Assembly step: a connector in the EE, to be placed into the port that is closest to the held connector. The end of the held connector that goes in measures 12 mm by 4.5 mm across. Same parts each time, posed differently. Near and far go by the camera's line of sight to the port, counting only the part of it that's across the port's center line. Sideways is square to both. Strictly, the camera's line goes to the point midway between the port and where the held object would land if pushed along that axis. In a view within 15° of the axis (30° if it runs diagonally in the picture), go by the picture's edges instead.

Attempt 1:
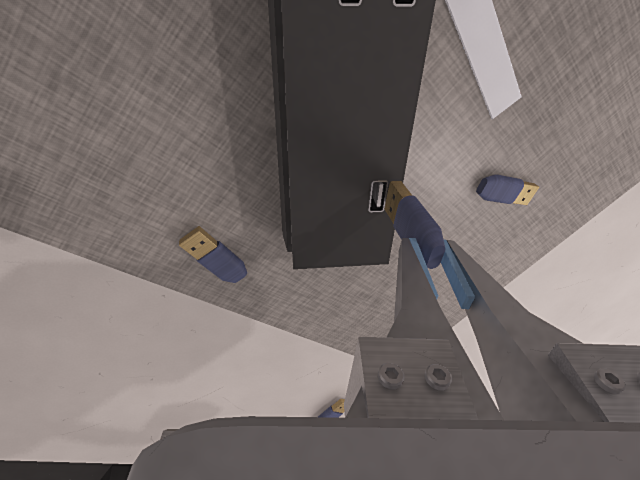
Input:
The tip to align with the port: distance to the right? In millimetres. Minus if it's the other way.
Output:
-5
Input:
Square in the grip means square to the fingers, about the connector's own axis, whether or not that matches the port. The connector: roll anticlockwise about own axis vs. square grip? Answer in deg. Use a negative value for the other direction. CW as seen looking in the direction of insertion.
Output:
0
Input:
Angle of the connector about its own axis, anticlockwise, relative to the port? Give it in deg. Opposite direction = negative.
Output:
-3
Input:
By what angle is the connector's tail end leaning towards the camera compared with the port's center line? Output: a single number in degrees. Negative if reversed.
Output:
-4

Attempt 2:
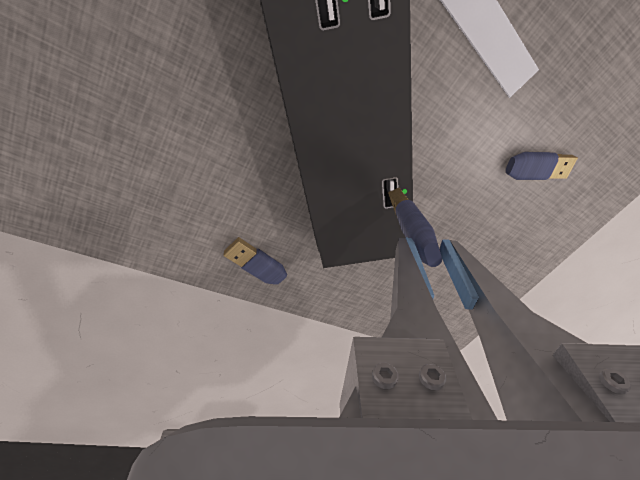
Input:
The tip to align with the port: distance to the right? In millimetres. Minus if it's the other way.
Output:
-1
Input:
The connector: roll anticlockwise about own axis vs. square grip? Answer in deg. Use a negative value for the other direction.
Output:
+27
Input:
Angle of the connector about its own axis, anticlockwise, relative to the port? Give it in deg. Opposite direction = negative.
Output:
+13
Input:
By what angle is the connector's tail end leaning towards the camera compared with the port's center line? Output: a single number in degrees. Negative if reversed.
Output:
+4

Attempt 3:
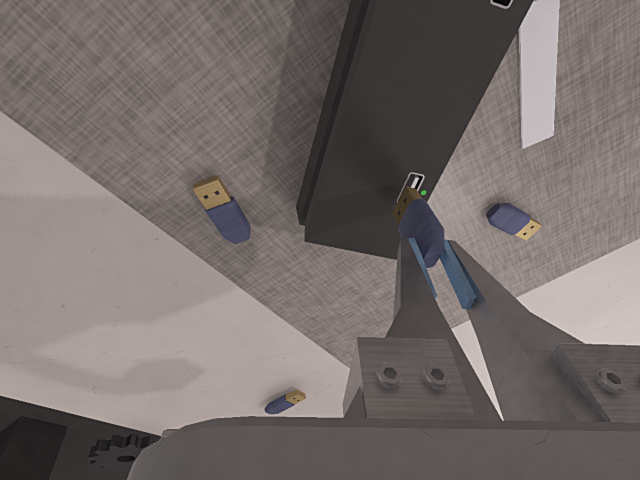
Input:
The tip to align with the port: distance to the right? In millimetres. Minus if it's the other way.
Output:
+4
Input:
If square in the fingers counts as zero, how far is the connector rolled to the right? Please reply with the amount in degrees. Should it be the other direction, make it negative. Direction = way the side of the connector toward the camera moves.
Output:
+13
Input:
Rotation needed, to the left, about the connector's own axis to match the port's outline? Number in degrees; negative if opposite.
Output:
+2
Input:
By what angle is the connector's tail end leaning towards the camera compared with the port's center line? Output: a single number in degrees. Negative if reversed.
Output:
+4

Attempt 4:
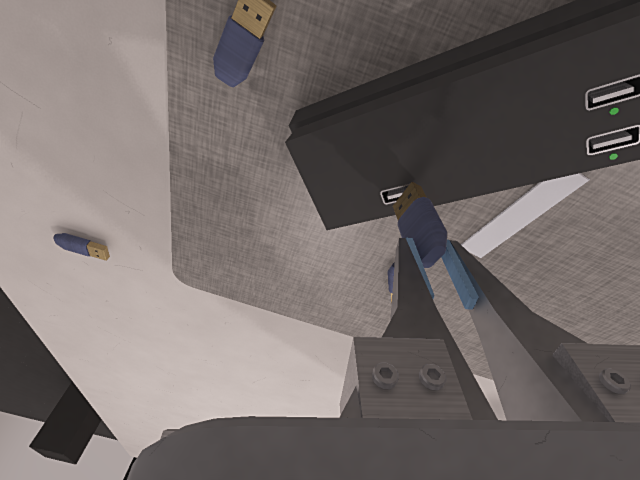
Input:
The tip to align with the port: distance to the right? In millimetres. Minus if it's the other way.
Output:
-3
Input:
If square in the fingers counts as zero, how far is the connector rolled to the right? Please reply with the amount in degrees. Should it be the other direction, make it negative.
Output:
+25
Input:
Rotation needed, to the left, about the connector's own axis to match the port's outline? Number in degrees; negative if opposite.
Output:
-37

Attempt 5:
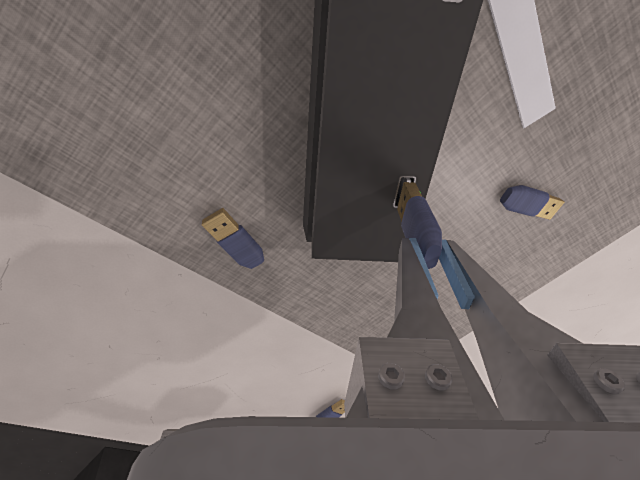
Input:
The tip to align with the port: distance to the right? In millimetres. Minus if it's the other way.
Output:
0
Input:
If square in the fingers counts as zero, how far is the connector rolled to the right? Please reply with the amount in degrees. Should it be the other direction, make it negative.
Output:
0
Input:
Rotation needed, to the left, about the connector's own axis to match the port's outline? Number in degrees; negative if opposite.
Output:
0
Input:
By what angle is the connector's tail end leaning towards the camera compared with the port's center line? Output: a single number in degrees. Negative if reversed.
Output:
0

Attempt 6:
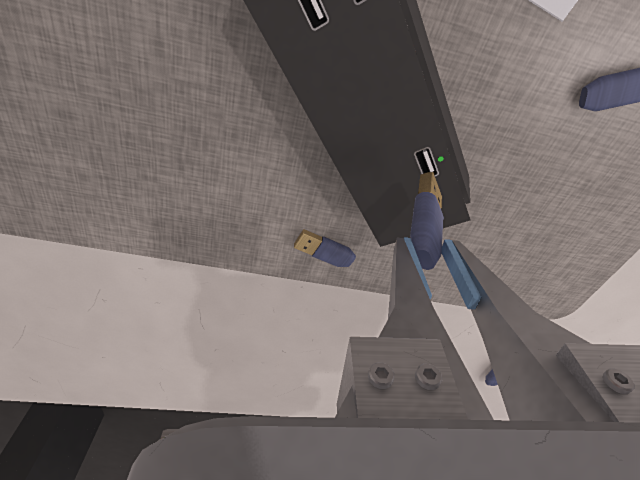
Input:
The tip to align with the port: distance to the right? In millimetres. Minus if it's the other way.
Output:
0
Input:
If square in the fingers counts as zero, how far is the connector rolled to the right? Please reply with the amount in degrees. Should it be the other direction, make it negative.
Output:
-33
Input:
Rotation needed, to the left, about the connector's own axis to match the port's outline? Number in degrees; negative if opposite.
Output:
+1
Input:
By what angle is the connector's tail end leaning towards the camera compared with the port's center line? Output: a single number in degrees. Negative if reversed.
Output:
-2

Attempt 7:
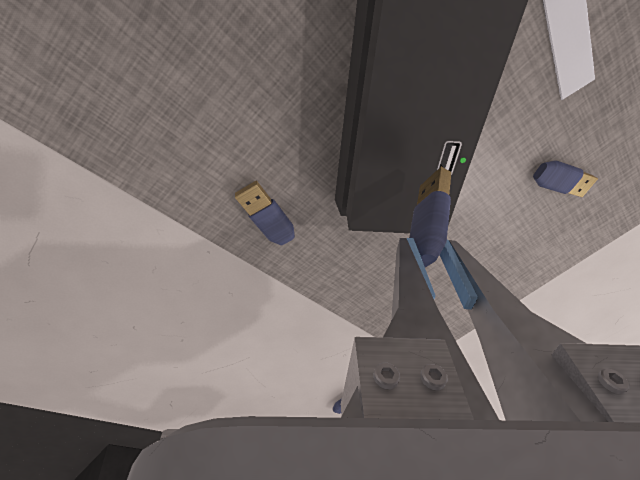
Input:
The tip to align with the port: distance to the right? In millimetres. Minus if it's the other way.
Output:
+8
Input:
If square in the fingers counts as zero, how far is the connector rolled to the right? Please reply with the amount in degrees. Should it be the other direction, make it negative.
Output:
+18
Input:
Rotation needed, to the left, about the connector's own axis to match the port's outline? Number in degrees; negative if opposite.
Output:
+21
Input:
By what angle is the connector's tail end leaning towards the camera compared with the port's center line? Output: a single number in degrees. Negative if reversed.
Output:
-3

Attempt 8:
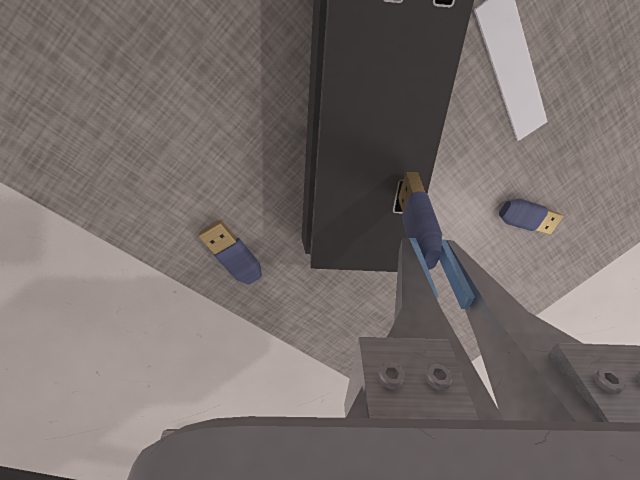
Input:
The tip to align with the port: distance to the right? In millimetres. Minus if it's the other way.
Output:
-3
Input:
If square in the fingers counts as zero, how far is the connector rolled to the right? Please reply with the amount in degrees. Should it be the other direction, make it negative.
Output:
-1
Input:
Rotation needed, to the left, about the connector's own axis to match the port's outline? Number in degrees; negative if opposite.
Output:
-1
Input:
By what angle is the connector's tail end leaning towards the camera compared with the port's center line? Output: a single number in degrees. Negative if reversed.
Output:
-14
